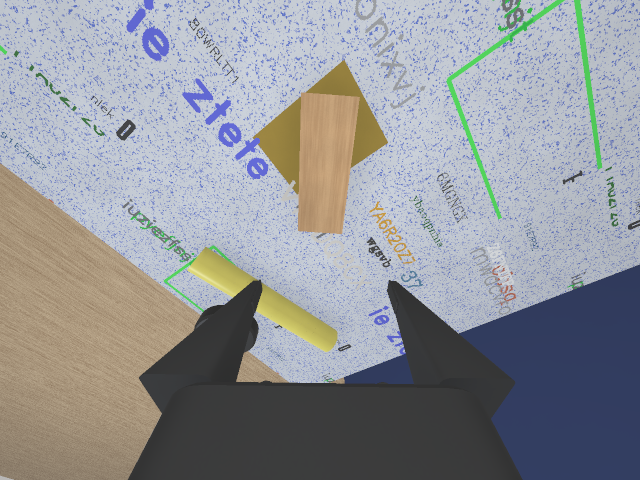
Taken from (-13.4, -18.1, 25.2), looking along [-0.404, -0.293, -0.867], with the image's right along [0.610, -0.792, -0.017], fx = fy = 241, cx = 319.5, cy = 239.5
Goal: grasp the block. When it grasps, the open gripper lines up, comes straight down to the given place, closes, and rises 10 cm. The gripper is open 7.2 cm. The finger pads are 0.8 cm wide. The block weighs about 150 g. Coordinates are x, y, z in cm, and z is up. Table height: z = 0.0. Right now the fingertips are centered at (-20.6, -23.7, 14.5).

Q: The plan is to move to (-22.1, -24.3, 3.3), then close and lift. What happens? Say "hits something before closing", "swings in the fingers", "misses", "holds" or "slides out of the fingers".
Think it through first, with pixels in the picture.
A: Open fingertips: (284, 223) and (355, 224)
Their height above the table: 3.3 cm
Way in: clear.
The fingers overlap it by 1.9 cm from their tips.
Width at the pads: 4.1 cm
Once gripped, the pads press on it head-on.
Weight: about 150 g
Center of mass: (324, 165), 5.5 cm horizontally from the middle of where it's gripped
The pads can hold that.
Answer: holds
